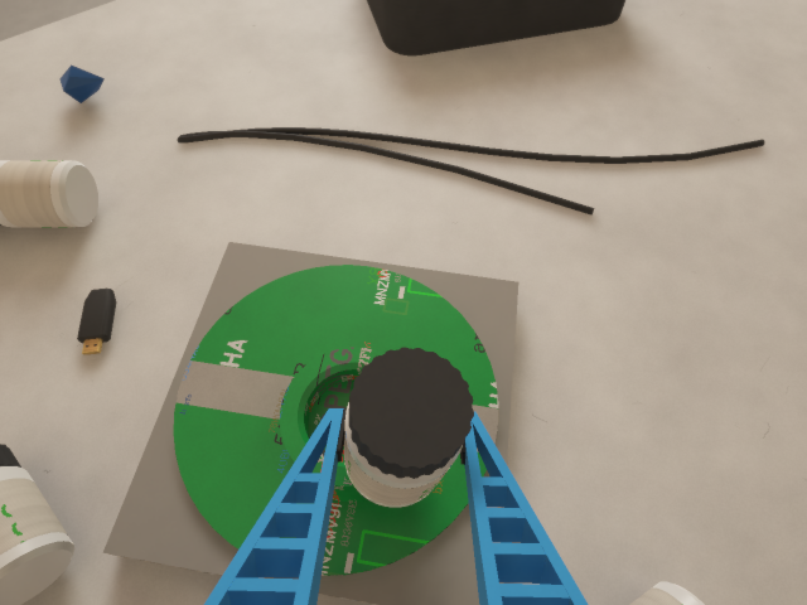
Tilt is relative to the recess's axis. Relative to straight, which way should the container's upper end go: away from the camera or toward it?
Its upper end should go away from the camera.
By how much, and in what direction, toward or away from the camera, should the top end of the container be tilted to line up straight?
2° away from the camera
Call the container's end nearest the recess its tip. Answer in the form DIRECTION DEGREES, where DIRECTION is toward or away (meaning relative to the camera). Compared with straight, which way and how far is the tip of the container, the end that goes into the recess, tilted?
away 2
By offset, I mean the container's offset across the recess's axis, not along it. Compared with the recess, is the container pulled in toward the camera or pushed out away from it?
Pulled in
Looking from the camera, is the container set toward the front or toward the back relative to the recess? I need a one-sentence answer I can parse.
It is set toward the front.
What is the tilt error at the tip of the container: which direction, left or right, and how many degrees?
Left, 5°
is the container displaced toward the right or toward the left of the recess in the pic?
toward the right
